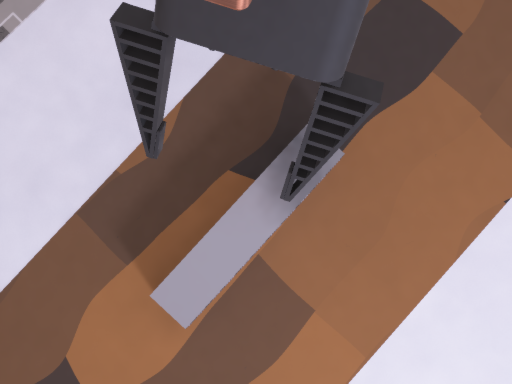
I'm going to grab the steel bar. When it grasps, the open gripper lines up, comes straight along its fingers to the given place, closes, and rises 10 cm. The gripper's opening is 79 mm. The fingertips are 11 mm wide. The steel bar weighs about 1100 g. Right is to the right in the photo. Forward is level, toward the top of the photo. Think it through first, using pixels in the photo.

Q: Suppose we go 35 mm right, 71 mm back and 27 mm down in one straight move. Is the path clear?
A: Path of the gripper's tip: [220, 173] to [276, 288]
Height above the table: 72 mm to 45 mm
Nothing is in the way.
Answer: Yes.
